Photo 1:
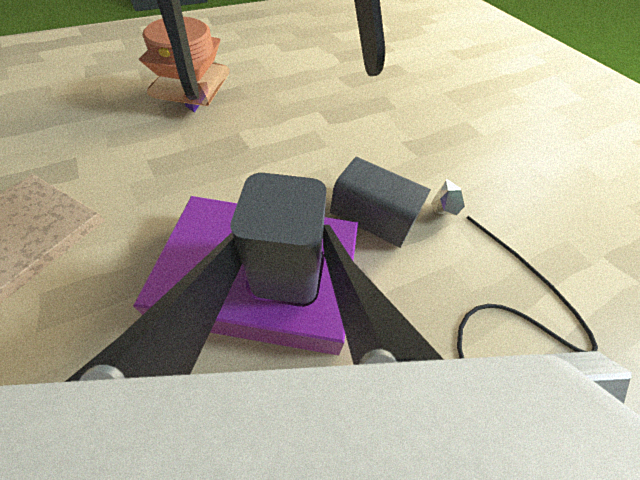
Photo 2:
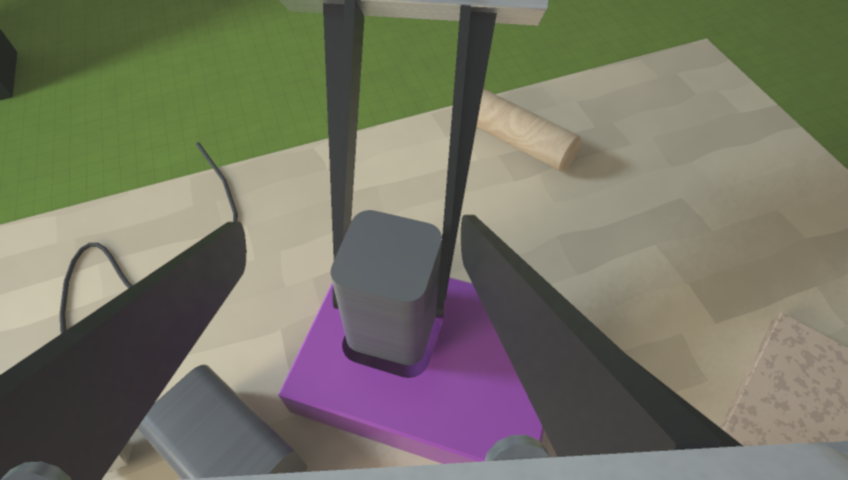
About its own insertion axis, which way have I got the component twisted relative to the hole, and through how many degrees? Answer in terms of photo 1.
Counterclockwise, through 2 degrees.
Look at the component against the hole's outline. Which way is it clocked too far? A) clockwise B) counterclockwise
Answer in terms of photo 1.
B
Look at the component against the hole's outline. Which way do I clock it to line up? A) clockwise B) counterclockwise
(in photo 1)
A
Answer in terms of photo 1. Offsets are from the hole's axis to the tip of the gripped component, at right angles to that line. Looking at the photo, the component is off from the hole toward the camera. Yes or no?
Yes
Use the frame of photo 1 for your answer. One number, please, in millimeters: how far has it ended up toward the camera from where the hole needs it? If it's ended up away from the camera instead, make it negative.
+2.1 mm
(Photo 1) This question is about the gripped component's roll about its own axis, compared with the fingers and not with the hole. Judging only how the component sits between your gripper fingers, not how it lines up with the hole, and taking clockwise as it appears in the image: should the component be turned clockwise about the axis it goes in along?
No
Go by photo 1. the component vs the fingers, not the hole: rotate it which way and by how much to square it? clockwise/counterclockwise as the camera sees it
counterclockwise, 10°
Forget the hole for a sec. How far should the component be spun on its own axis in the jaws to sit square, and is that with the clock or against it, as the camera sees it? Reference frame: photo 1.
10 degrees against the clock
